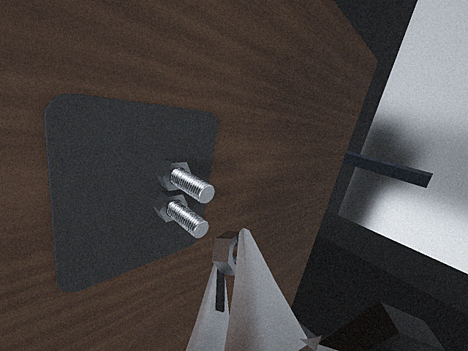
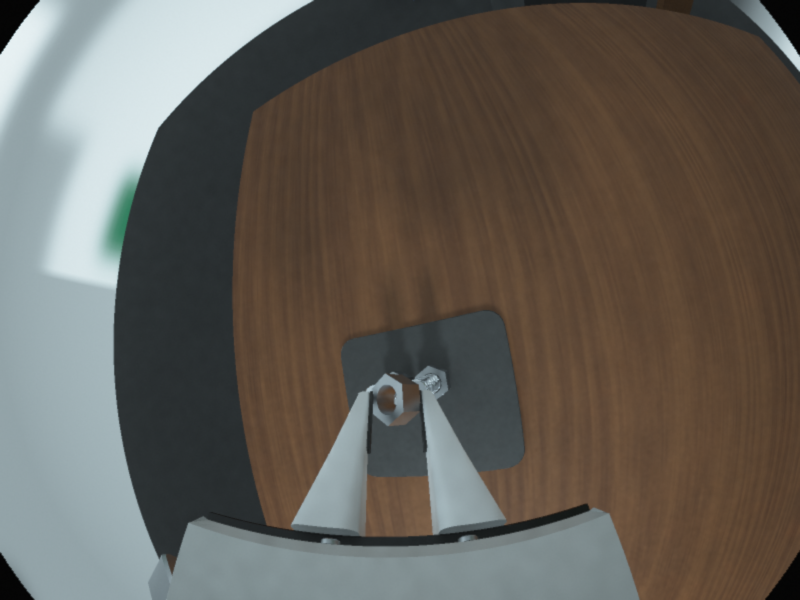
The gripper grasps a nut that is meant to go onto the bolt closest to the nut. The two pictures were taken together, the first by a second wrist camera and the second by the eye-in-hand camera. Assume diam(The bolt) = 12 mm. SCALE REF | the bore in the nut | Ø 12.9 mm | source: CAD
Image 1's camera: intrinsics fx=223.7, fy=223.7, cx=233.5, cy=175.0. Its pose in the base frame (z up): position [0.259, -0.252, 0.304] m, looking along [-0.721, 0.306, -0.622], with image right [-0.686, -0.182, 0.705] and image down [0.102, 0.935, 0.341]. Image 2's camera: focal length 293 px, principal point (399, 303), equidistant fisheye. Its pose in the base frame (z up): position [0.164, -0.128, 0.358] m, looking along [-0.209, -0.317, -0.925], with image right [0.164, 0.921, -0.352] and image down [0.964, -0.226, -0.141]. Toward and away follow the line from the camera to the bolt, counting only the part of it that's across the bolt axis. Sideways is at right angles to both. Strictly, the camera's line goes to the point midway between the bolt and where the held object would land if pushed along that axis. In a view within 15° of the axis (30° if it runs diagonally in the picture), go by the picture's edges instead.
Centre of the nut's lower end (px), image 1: (223, 251)
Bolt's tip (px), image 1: (201, 230)
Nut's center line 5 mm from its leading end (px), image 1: (231, 252)
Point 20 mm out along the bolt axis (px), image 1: (223, 247)
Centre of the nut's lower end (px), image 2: (404, 399)
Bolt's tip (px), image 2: (415, 390)
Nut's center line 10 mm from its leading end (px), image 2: (386, 399)
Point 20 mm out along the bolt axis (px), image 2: (402, 397)
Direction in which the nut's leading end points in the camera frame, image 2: [0.73, 0.21, 0.65]
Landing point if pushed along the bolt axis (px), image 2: (418, 392)
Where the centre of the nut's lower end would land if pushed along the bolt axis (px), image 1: (200, 232)
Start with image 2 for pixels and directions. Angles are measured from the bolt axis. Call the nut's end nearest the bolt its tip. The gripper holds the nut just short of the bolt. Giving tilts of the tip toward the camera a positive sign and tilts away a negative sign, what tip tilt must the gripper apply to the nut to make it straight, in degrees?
-21.0°
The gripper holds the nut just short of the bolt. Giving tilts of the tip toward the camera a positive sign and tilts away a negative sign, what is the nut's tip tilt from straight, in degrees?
+21.0°
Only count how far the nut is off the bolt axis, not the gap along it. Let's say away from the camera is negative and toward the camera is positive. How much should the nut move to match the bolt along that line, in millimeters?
-0.8 mm
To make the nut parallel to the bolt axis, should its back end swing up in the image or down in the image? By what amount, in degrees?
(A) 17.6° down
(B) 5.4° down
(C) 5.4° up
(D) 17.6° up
A
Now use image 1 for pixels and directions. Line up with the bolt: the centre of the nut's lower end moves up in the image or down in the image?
Up
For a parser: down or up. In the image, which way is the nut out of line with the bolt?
down
